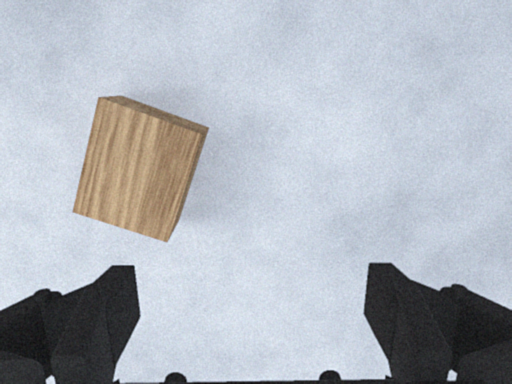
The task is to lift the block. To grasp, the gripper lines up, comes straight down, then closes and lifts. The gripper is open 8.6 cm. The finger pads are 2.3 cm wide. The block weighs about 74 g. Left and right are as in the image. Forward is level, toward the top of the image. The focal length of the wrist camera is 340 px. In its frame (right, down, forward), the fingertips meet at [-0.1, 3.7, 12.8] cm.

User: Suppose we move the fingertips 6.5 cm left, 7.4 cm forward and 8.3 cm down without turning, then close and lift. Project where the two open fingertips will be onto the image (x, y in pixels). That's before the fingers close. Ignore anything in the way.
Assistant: [51, 86] and [210, 86]

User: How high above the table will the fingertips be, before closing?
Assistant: 2.1 cm

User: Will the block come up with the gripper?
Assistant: No

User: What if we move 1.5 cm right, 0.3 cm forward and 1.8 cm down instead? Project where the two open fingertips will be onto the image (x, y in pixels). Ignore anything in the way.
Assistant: [185, 261] and [387, 259]

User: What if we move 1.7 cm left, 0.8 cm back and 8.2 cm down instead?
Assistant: [153, 226] and [293, 225]

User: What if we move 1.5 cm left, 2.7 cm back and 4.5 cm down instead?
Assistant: [141, 286] and [305, 285]
